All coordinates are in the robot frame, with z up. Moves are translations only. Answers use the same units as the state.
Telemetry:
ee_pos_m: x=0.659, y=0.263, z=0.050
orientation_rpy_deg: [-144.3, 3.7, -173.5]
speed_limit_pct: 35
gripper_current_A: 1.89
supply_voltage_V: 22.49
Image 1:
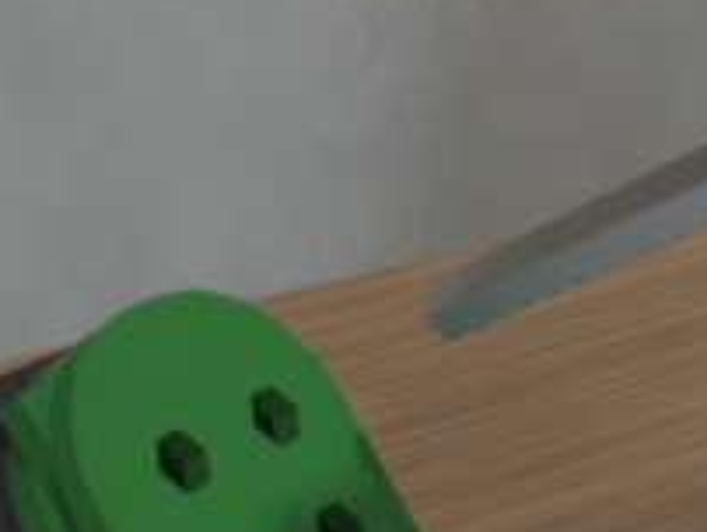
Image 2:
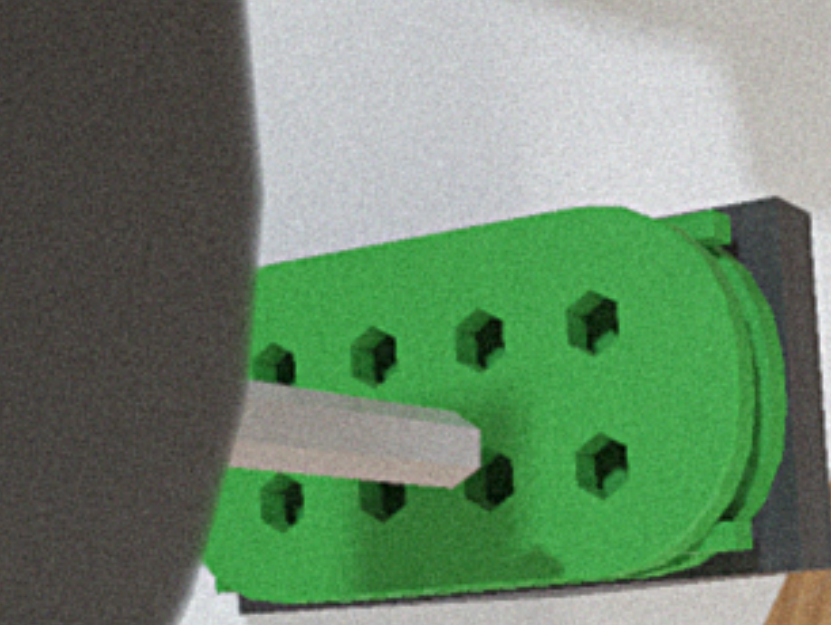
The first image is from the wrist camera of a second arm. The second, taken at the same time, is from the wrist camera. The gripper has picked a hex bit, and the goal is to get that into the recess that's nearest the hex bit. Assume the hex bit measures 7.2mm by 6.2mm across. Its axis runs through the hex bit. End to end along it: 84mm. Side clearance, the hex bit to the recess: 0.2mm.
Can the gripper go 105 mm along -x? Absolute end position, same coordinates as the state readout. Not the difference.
x=0.554, y=0.263, z=0.050
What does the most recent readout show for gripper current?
1.89 A
